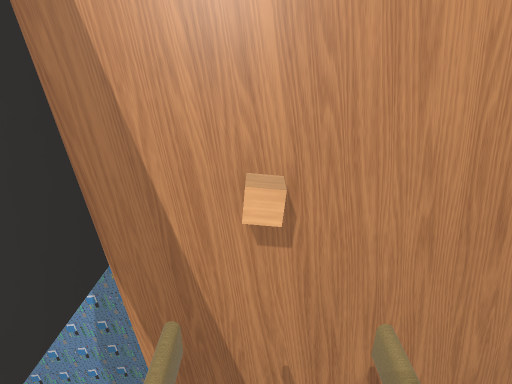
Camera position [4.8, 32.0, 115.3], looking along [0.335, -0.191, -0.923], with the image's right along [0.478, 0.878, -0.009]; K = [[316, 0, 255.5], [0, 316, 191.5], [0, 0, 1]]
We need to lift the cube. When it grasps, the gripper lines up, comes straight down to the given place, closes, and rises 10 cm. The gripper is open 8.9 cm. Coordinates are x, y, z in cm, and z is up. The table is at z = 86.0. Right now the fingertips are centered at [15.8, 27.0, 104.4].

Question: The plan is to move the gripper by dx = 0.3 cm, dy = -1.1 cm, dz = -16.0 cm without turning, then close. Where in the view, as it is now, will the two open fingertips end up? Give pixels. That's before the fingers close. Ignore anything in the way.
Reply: [212, 206] and [306, 207]

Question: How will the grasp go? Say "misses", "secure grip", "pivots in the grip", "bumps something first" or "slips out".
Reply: secure grip
